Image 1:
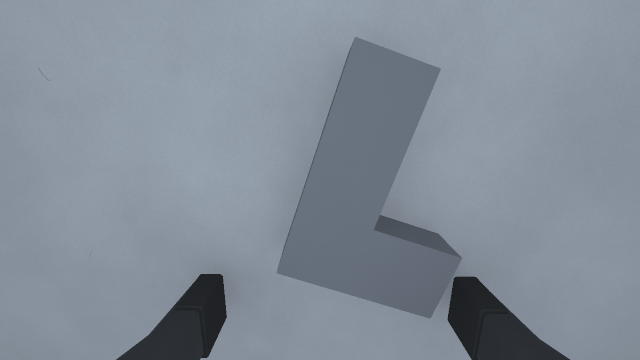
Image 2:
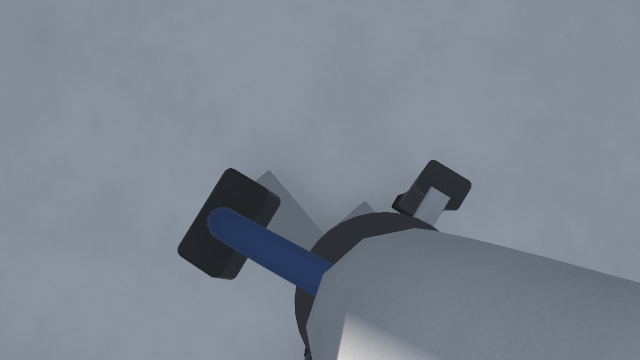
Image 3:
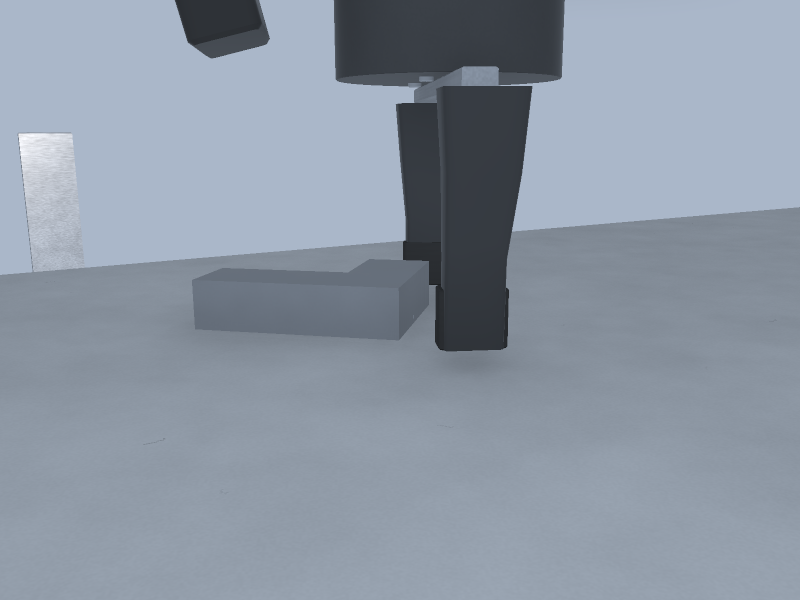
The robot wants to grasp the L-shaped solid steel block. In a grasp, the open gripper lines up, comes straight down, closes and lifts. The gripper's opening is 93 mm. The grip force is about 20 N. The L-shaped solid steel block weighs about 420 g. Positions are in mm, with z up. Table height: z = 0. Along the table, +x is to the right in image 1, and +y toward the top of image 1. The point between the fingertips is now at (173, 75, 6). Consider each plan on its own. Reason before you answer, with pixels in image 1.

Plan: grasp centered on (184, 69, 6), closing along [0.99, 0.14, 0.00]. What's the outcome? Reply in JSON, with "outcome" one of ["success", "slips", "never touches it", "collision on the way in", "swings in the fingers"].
Open fingertips: (254, 325) and (476, 299)
Their height above the table: 6 mm
Way in: clear.
The fingers overlap it by 13 mm from their tips.
They meet a corner or a slope.
That's too steep for friction to hold.
Answer: {"outcome": "slips"}

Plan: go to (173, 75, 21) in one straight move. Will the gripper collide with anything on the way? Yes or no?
Path of the gripper's tip: (337, 297) to (340, 327)
Height above the table: 6 mm to 21 mm
Nothing is in the way.
Answer: No

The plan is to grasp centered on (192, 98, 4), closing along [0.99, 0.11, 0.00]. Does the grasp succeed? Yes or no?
Open fingertips: (270, 255) and (504, 233)
Their height above the table: 4 mm
Way in: clear.
The fingers overlap it by 15 mm from their tips.
Width at the pads: 63 mm
Once gripped, the pads press on it head-on.
Weight: about 420 g
Center of mass: (362, 201), 21 mm horizontally from the middle of where it's gripped
The pads can hold that.
Answer: Yes

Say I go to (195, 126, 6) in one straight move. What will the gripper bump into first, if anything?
Path of the gripper's tip: (337, 297) to (402, 177)
Height above the table: 6 mm to 6 mm
Nothing is in the way.
Answer: Nothing

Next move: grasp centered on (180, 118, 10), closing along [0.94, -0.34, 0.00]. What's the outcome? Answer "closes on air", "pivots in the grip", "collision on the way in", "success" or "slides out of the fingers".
Open fingertips: (234, 158) and (477, 244)
Their height above the table: 10 mm
Way in: clear.
The fingers overlap it by 8 mm from their tips.
Width at the pads: 57 mm
Once gripped, the pads press on it head-on.
Weight: about 420 g
Center of mass: (362, 201), 4 mm horizontally from the middle of where it's gripped
The pads can hold that.
Answer: success

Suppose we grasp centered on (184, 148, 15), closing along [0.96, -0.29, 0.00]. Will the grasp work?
Open fingertips: (231, 69) and (515, 158)
Their height above the table: 15 mm
Way in: clear.
The fingers overlap it by 4 mm from their tips.
Width at the pads: 26 mm
Once gripped, the pads press on it head-on.
Weight: about 420 g
Center of mass: (362, 201), 31 mm horizontally from the middle of where it's gripped
The pads can hold that.
Answer: Yes.
